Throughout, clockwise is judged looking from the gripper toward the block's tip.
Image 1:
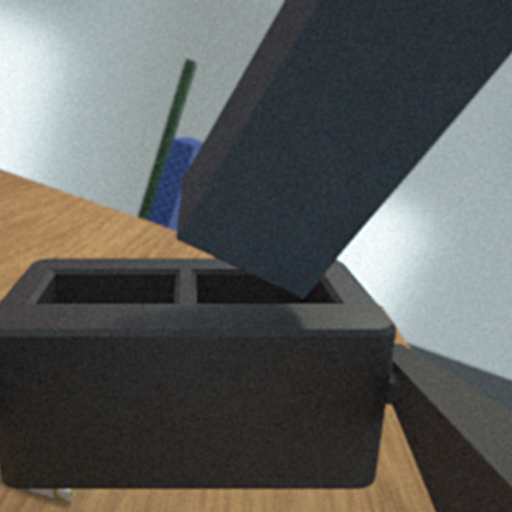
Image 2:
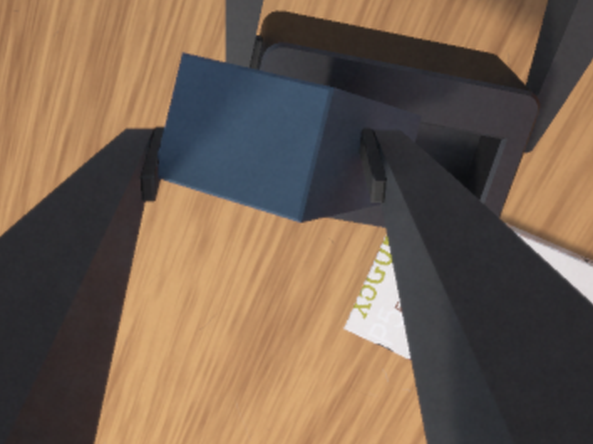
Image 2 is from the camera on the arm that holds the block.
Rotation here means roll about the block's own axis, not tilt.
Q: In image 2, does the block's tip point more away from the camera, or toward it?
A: Away
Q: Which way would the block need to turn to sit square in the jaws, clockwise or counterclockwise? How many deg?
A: 14° counterclockwise
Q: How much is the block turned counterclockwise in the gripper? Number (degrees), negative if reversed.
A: -14
